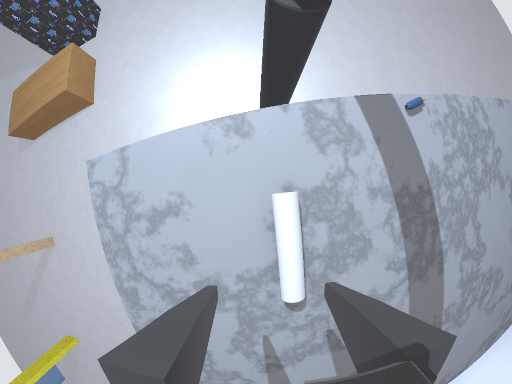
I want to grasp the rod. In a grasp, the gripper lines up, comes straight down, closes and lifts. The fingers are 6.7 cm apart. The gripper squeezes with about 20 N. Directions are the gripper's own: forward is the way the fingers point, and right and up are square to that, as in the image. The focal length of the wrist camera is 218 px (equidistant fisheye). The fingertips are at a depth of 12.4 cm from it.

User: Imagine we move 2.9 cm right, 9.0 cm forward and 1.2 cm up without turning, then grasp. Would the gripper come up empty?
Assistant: No.
